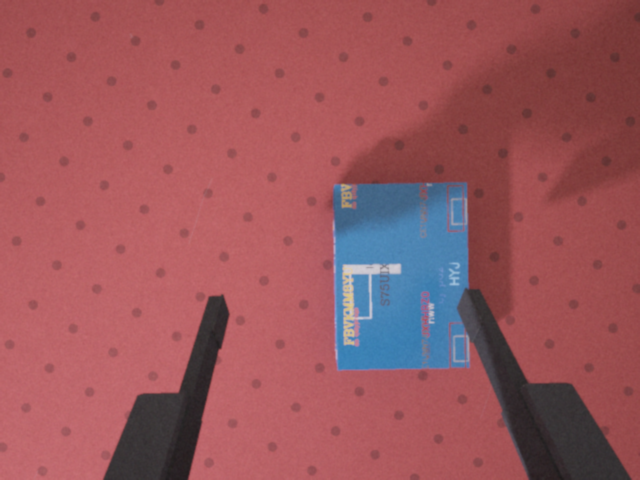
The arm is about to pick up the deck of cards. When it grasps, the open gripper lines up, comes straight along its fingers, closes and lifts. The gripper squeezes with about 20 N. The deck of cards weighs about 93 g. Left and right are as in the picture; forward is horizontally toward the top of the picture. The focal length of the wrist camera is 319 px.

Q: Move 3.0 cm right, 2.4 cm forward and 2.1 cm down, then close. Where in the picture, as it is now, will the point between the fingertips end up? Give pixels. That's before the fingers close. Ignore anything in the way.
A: [399, 245]

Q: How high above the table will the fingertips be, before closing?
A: 1.7 cm

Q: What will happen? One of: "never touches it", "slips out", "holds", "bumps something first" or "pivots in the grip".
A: holds

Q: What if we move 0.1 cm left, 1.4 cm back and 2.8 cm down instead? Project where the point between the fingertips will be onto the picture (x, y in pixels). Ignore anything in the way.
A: [337, 317]
